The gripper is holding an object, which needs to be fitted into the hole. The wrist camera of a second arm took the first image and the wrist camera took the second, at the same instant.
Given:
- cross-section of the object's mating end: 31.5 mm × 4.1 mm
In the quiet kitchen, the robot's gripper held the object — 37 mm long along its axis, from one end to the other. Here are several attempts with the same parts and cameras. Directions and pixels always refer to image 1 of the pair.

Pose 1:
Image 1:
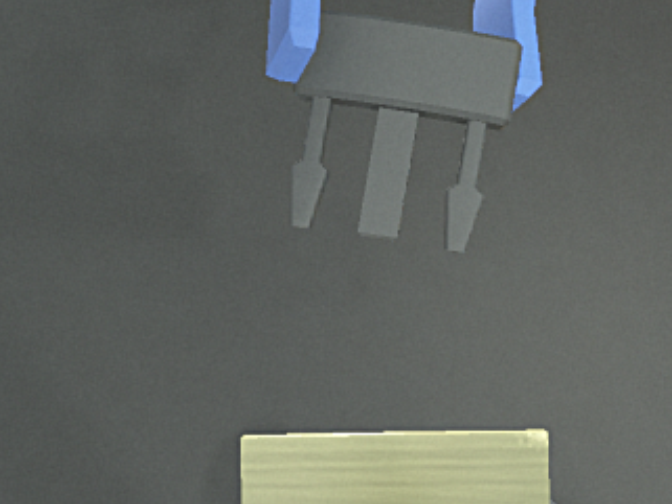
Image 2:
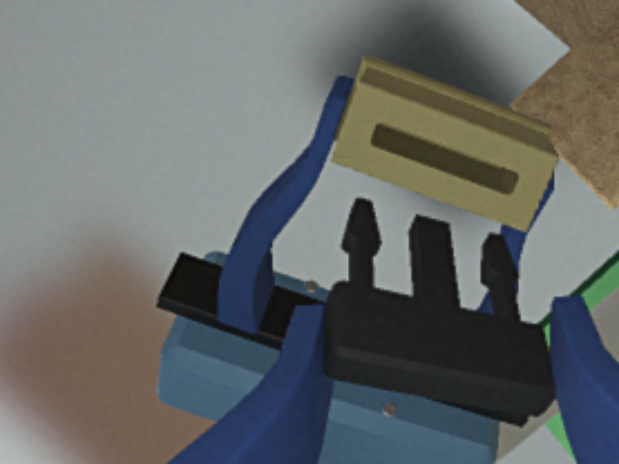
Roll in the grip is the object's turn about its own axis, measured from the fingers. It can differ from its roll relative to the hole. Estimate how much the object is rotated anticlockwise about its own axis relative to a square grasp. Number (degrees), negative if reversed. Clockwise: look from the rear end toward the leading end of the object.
-23.6
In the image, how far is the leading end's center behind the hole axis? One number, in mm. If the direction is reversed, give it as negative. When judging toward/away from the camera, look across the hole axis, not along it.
-4.5
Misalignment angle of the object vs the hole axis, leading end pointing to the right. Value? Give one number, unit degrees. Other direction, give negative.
-10.3
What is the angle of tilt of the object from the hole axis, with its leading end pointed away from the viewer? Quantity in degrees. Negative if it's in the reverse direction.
+18.0
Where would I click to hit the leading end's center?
(377, 238)

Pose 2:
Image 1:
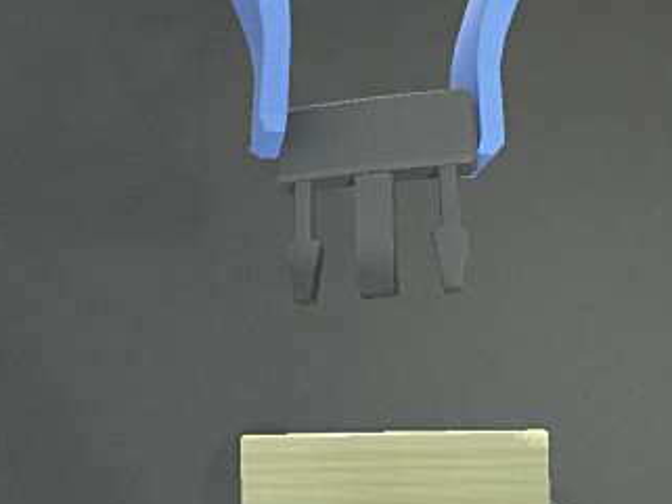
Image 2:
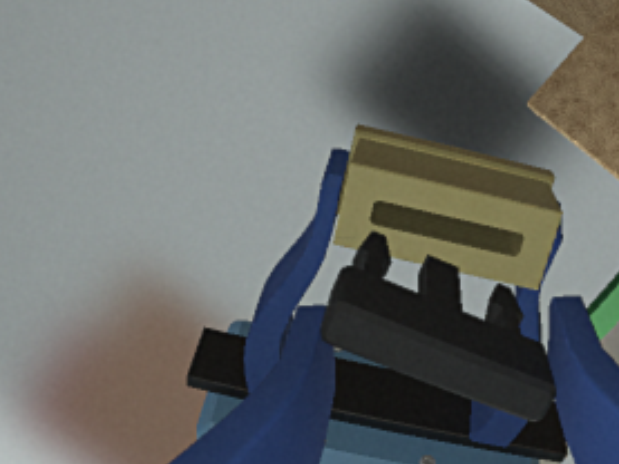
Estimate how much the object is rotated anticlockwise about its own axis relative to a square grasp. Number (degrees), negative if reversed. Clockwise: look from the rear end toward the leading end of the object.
-26.3
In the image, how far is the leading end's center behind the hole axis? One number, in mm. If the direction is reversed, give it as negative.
+0.2
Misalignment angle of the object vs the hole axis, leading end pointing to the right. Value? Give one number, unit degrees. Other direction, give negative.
+0.4
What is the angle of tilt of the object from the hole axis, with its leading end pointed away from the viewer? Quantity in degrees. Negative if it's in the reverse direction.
-0.4
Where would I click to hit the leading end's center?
(377, 295)

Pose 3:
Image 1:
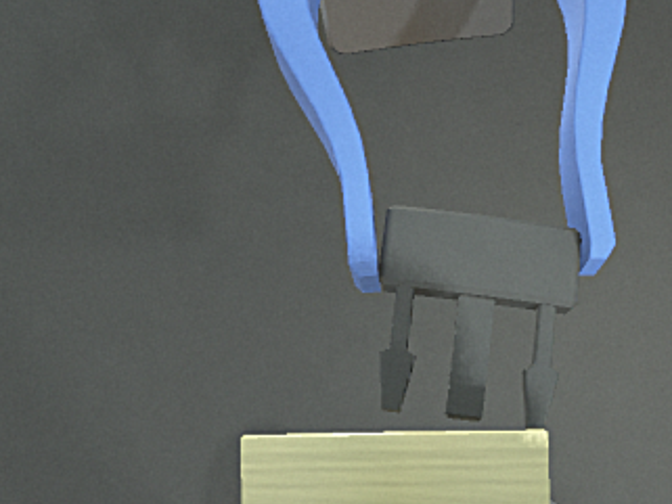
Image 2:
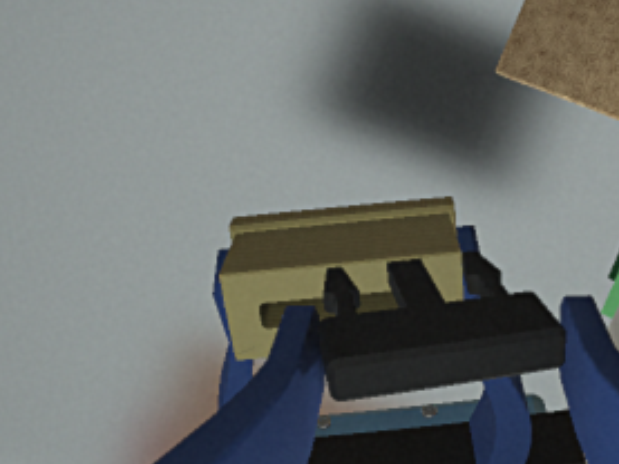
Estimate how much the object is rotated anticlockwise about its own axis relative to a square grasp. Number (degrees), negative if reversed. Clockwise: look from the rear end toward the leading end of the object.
0.0
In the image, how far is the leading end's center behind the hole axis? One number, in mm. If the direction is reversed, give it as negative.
+9.1
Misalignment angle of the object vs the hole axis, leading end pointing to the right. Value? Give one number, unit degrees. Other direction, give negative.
-8.0
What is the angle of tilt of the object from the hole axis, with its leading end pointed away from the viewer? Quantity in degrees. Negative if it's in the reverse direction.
+0.1
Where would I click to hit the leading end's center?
(463, 419)
